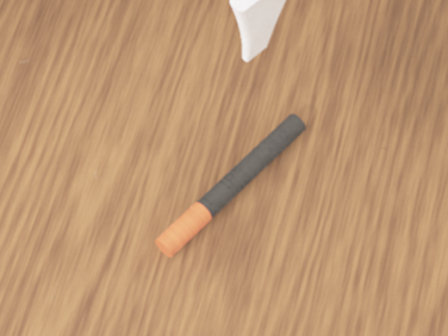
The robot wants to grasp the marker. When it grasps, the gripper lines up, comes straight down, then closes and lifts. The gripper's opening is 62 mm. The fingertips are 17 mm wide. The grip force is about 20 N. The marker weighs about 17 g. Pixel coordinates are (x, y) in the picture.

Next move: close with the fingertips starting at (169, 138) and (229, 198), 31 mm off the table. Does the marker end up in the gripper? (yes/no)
no
